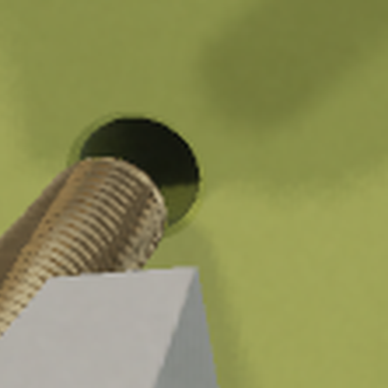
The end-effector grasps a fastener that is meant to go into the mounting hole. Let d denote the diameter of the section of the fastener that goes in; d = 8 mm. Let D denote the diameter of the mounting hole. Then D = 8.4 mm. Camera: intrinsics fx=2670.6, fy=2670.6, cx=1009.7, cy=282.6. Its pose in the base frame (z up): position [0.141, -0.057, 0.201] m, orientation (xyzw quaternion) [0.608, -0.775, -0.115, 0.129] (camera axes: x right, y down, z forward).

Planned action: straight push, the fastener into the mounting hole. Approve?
Yes. It's lined up and straight, so push it straight in.
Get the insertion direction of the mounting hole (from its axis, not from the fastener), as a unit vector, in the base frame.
[0.00, 0.00, -1.00]
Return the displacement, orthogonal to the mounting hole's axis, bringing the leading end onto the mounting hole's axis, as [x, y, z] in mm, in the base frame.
[0.0, 0.0, 0.0]
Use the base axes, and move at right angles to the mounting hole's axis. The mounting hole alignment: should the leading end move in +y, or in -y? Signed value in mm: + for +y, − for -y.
0.0
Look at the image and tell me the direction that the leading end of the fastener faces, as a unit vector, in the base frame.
[0.00, 0.00, -1.00]
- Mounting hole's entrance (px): [136, 177]
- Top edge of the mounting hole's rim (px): [130, 119]
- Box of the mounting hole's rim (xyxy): [75, 119, 198, 233]
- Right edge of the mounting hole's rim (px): [198, 176]
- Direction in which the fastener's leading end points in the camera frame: [-0.06, -0.34, 0.94]
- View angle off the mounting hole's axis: 22 deg
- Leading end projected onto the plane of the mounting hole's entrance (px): [136, 177]
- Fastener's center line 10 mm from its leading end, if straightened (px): [67, 260]
